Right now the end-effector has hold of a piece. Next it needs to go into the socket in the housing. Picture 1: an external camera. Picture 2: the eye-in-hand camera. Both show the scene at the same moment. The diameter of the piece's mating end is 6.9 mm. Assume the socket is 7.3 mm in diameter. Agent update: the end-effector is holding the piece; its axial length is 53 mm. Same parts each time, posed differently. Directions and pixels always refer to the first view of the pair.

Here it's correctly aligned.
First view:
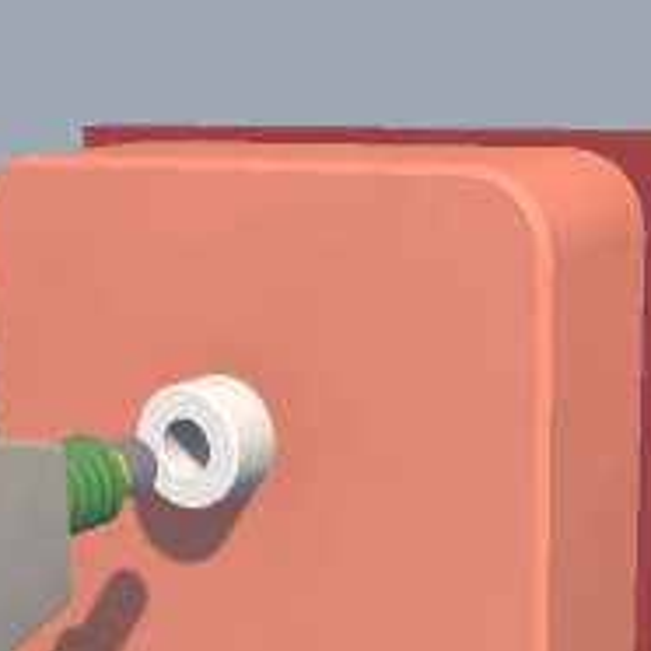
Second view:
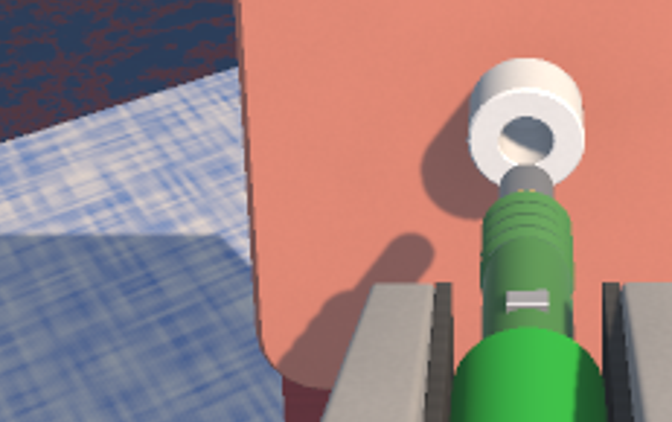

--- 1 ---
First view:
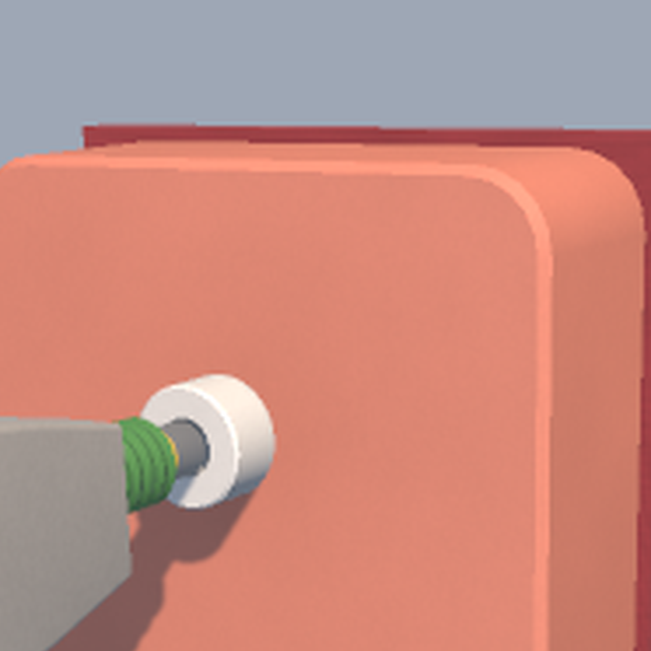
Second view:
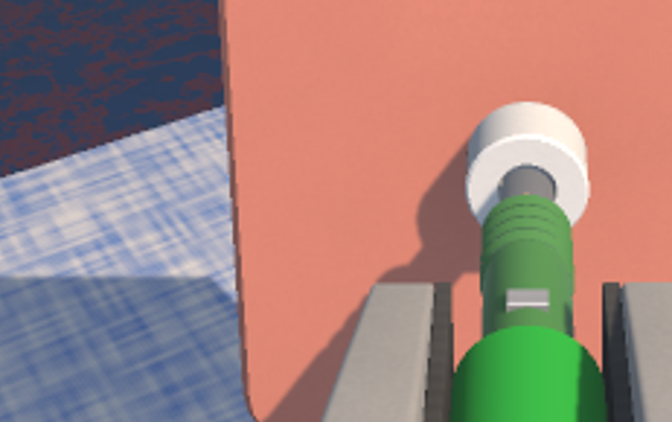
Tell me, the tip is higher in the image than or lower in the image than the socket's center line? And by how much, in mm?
Higher, 0.1 mm

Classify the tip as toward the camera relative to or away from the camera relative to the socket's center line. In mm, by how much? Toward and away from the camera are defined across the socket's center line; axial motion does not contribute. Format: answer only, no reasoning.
0.0 mm
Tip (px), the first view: (183, 447)
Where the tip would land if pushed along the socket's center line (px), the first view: (184, 447)
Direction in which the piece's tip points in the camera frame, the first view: [0.56, -0.25, 0.79]
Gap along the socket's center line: 0.2 mm
